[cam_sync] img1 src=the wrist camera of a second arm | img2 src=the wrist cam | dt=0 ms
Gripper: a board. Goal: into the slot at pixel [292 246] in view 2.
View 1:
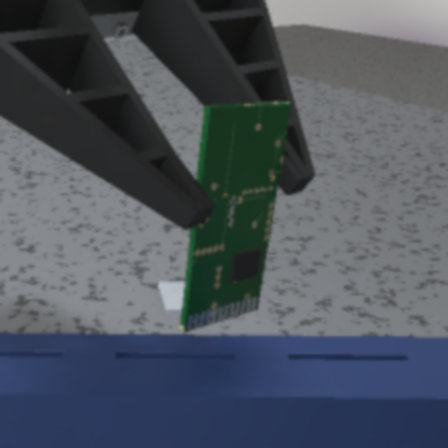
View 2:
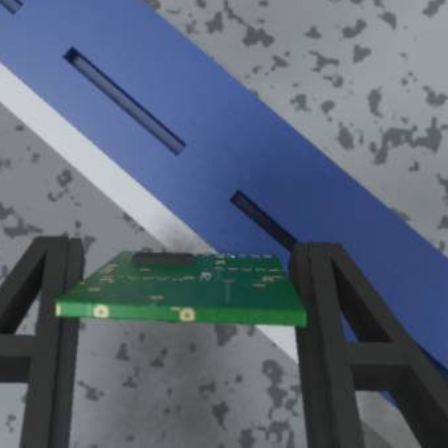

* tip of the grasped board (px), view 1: (220, 320)
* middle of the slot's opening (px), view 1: (176, 355)
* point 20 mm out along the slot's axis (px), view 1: (181, 273)
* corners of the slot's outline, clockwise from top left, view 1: (117, 351), (234, 352), (236, 358), (117, 357)
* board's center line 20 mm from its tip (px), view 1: (231, 238)
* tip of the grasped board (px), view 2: (199, 257)
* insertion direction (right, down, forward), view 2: [0.00, 0.13, 0.99]
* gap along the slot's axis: 2 mm
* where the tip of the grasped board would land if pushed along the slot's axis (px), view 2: (198, 256)
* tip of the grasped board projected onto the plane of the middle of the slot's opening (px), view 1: (219, 329)
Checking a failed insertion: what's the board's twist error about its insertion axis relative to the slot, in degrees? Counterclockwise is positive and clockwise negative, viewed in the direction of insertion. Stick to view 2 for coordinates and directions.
40°
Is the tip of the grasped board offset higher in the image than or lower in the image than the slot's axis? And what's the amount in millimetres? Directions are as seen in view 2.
2 mm lower
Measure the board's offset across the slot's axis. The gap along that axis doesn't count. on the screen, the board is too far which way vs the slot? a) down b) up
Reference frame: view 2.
a
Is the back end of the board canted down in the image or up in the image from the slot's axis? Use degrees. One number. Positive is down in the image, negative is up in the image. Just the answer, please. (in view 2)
2
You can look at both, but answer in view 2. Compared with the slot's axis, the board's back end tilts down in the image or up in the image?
down
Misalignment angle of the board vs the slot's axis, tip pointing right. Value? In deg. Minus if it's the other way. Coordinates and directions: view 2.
6
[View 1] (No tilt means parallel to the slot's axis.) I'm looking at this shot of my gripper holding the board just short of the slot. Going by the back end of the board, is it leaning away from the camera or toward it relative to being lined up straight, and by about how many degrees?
Away from the camera, 6°
